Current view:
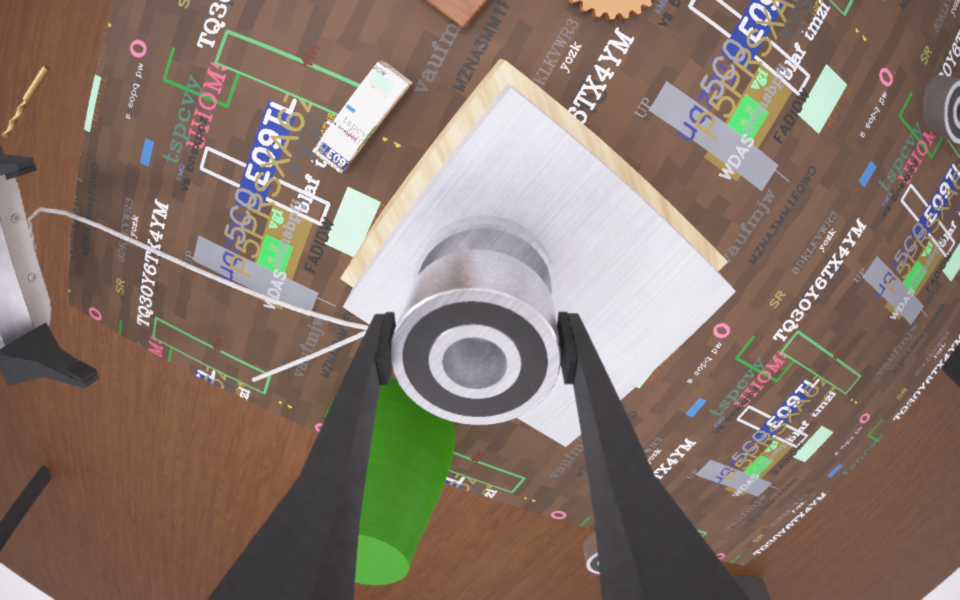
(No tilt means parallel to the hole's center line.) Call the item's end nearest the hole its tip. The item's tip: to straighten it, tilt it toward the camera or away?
Away, by 3°.
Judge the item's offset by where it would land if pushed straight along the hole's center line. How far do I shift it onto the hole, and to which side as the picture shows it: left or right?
1.1 mm to the right
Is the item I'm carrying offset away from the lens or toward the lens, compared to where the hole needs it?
It's offset toward the lens.
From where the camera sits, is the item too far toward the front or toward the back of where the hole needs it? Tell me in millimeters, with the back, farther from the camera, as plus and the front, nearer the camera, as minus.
-1.5 mm
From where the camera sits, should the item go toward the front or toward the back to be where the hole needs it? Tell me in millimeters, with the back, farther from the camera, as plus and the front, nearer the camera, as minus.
+1.5 mm
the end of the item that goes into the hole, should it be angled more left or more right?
left
